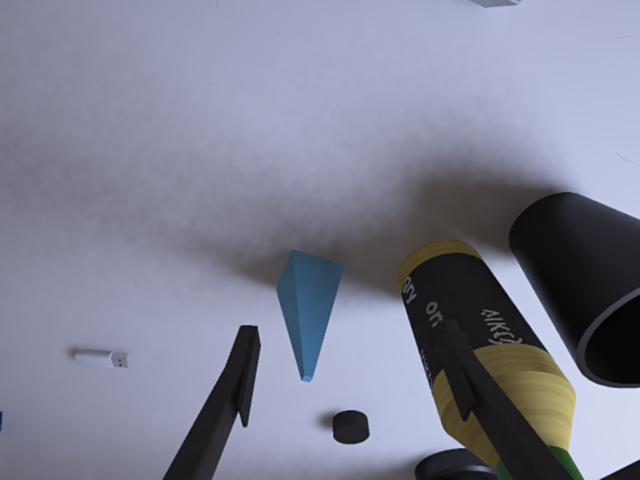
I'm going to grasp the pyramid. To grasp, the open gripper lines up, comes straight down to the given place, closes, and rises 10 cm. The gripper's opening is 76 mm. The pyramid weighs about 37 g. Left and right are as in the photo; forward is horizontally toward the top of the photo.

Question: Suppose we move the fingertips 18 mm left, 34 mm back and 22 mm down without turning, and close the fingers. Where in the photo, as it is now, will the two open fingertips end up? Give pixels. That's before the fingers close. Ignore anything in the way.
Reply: (237, 348) and (377, 344)

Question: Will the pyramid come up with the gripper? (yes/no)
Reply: yes

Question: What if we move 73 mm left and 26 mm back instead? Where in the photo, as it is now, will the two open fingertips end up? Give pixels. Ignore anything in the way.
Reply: (111, 375) and (271, 370)

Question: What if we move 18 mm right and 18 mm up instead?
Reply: (298, 371) and (494, 366)

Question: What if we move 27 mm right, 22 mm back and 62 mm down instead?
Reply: (319, 282) and (441, 279)

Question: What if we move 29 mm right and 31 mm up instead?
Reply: (329, 400) and (541, 394)

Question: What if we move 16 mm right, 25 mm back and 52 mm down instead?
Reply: (302, 297) and (429, 293)

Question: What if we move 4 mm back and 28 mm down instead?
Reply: (267, 299) and (417, 295)

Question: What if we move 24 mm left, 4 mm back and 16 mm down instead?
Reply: (215, 315) and (374, 311)
